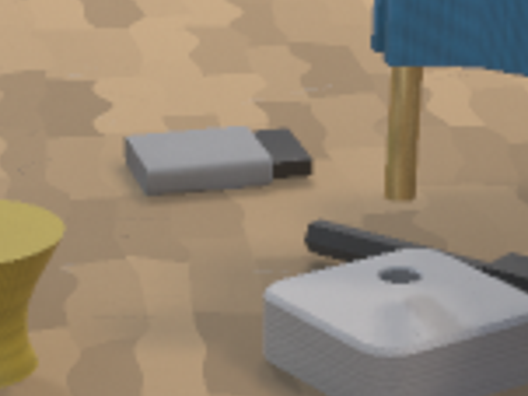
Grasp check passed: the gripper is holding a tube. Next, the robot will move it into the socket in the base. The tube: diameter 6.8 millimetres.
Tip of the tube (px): (399, 197)
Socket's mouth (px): (400, 274)
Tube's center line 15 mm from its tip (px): (403, 128)
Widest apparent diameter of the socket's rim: 42 px
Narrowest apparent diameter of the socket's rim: 15 px
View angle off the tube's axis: 74°
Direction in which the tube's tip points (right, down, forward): [-0.06, 0.99, 0.14]
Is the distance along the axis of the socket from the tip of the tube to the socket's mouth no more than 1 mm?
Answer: No
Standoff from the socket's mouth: 18 mm
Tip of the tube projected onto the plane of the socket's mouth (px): (399, 276)
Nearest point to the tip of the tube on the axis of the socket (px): (400, 196)
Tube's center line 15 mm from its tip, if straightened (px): (399, 129)
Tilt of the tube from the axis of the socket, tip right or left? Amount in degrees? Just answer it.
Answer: Left, 3°
